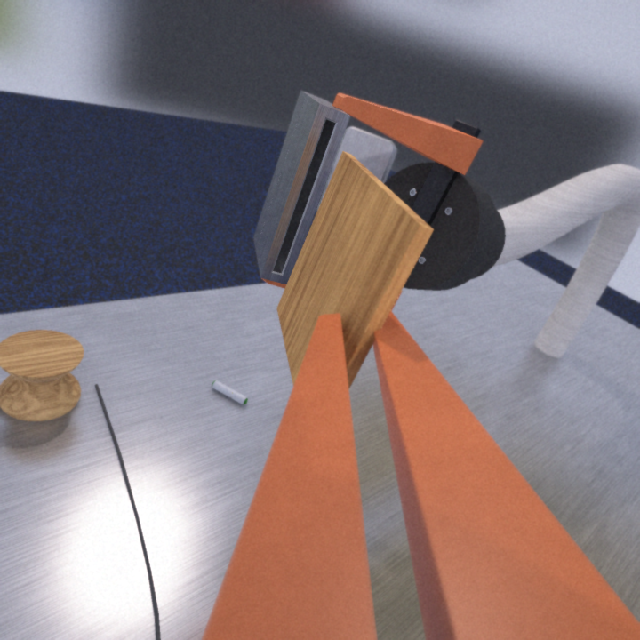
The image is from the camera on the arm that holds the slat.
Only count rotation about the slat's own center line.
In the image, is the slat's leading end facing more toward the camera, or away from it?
Away
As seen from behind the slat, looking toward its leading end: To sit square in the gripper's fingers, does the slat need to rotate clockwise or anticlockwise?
Anticlockwise
